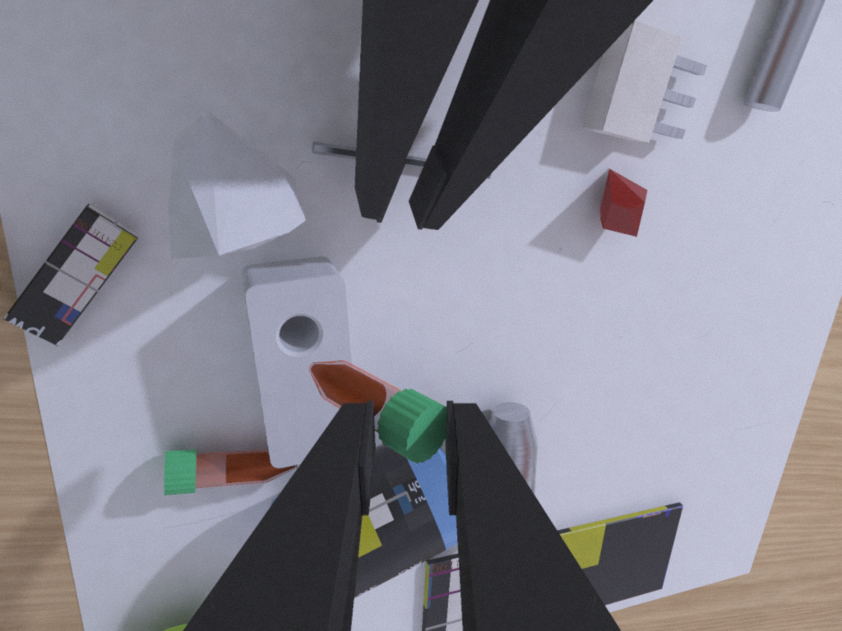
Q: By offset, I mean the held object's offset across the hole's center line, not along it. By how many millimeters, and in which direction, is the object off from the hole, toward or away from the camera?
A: 0.9 mm away from the camera

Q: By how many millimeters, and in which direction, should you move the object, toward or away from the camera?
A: 0.9 mm toward the camera

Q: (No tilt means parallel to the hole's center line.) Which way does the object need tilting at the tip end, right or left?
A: Right

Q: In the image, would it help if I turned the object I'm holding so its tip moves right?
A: Yes

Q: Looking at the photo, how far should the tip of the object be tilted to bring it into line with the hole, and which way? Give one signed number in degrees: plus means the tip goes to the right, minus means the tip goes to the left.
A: 25.3°

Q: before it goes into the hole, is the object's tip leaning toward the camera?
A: yes

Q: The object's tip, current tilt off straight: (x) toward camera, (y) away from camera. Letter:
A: x
